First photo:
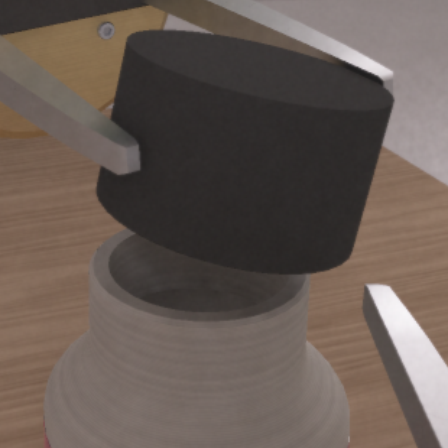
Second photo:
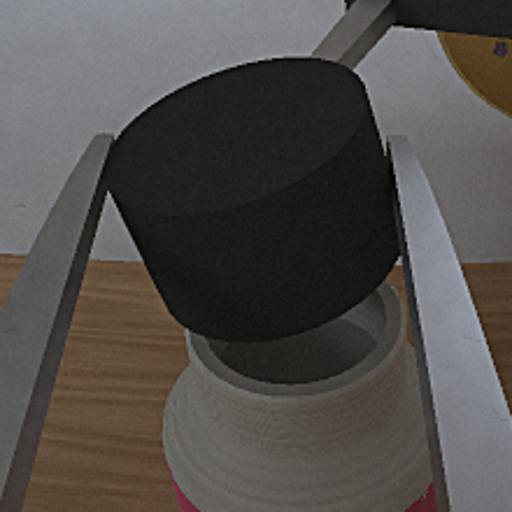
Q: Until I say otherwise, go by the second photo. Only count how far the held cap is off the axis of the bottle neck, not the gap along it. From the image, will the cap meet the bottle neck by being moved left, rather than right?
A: No
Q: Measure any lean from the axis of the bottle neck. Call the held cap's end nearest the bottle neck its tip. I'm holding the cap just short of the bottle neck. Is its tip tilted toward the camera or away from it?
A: Toward the camera.
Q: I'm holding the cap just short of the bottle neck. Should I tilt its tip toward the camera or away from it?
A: Away from the camera.
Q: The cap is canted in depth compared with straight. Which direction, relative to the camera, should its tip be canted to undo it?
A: Away from the camera
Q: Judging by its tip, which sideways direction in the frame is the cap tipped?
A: Right
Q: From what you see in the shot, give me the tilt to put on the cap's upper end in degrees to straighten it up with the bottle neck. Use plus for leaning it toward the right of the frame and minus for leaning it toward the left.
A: 12°
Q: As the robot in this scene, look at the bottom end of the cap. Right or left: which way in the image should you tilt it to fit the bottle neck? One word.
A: left
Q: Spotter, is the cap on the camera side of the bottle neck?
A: No
